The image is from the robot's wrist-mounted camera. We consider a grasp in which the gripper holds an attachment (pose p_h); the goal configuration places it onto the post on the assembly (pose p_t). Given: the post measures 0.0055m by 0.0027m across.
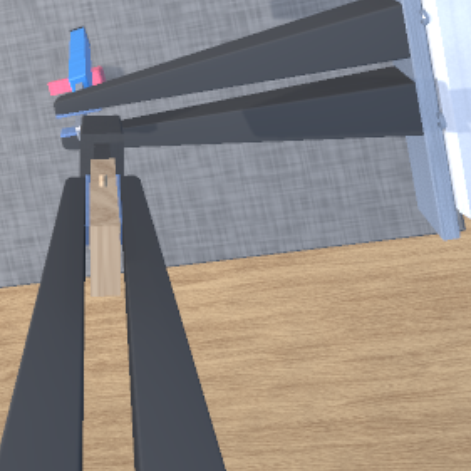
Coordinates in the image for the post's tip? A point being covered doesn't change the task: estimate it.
(81, 135)
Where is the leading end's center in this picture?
(101, 139)
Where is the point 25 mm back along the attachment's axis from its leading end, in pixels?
(101, 162)
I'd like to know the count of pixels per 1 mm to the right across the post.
3.1
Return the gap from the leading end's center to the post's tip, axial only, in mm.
11.9
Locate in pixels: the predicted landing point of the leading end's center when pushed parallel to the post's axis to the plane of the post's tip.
(99, 124)
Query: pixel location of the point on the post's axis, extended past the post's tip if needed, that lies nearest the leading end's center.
(81, 151)
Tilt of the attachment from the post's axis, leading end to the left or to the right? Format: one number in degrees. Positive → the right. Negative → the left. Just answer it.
1
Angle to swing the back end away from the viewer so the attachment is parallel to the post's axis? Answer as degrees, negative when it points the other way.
10
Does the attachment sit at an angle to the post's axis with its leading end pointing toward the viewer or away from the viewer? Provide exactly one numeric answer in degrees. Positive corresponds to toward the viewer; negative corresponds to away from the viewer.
-10
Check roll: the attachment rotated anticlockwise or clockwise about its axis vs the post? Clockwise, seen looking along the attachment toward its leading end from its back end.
clockwise
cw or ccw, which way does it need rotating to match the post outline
ccw
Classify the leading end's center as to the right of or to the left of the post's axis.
right
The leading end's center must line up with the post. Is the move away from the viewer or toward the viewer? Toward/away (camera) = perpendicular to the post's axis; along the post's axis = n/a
away
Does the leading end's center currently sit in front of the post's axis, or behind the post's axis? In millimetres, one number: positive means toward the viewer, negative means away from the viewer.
3.2
